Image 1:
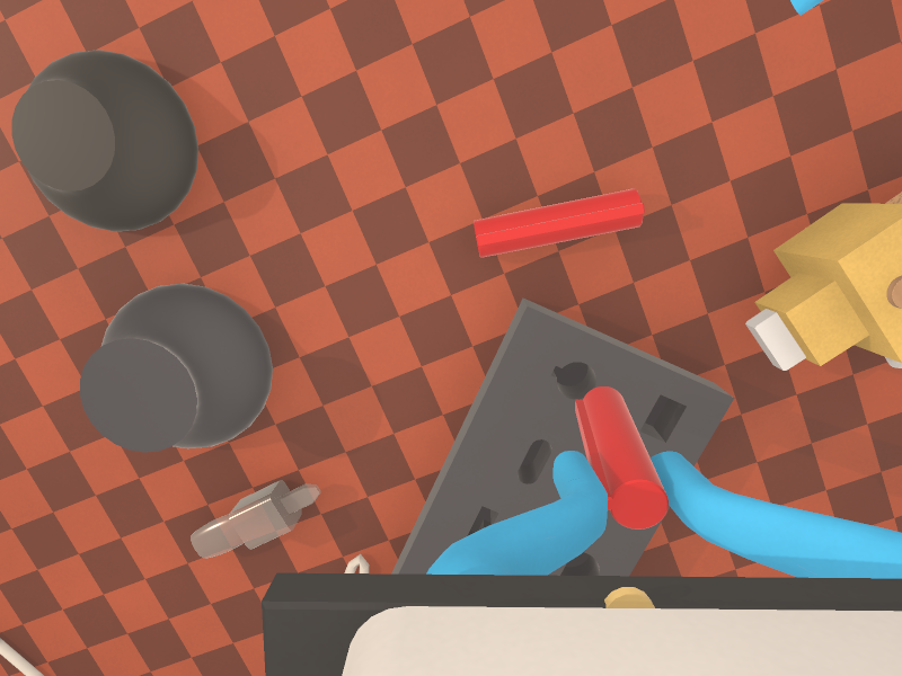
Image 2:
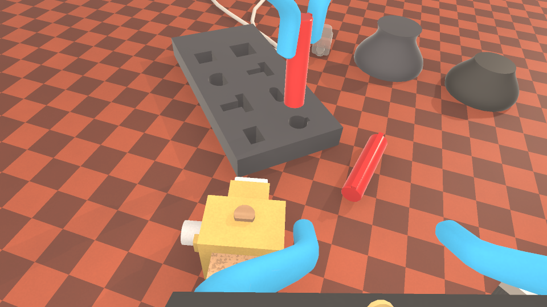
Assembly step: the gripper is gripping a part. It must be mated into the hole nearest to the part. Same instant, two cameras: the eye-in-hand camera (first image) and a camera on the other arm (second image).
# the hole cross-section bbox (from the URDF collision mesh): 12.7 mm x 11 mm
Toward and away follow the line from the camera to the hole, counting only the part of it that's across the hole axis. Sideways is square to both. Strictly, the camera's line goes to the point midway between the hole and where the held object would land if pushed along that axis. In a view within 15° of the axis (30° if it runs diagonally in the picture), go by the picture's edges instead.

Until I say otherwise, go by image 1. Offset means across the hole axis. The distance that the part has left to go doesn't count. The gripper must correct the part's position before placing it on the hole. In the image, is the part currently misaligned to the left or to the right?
To the right
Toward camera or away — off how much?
4 mm away from the camera.
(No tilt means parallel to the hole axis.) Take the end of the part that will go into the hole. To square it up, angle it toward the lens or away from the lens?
Away from the lens
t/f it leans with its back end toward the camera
false
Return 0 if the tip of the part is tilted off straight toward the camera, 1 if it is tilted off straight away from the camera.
0
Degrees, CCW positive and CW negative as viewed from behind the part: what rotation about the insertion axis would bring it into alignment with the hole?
-24°
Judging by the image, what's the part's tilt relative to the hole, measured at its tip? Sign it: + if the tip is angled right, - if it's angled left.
5°
